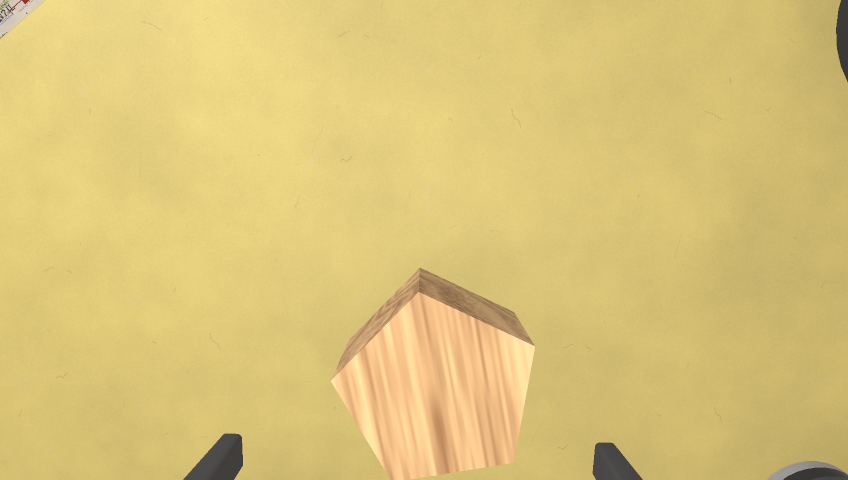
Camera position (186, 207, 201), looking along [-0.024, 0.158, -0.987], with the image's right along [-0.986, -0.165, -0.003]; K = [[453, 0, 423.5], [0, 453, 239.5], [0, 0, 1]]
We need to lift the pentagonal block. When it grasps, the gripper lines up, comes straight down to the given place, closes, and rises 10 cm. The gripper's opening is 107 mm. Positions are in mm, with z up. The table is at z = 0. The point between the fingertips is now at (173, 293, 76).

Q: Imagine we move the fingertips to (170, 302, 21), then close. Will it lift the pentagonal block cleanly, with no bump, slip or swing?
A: Yes.
